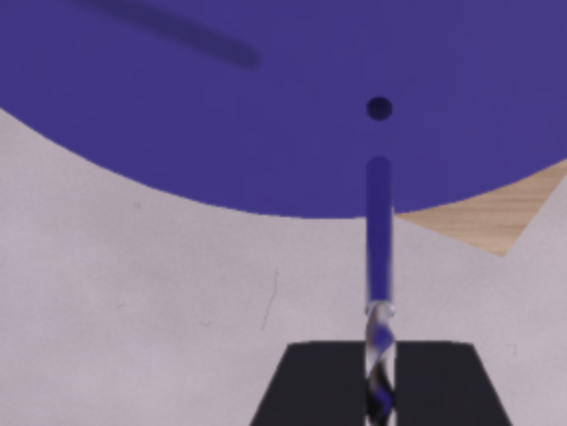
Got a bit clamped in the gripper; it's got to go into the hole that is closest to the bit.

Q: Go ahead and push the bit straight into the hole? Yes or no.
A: Yes. It's lined up and straight, so push it straight in.
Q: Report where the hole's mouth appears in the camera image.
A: (379, 108)
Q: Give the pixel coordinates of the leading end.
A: (379, 165)
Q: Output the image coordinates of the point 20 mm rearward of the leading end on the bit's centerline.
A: (379, 266)
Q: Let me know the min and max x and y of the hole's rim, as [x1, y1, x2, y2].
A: [365, 96, 392, 120]
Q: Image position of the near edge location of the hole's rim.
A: (379, 96)
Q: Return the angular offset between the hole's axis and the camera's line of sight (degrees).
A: 33
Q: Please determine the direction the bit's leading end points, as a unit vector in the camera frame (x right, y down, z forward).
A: [0.00, -0.78, 0.63]
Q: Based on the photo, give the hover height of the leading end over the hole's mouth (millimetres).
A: 13
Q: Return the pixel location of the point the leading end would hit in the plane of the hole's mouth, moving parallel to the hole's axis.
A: (379, 109)
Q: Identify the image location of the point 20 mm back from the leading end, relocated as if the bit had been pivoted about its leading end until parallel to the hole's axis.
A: (379, 266)
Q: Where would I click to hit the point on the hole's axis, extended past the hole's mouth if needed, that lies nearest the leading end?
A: (379, 164)
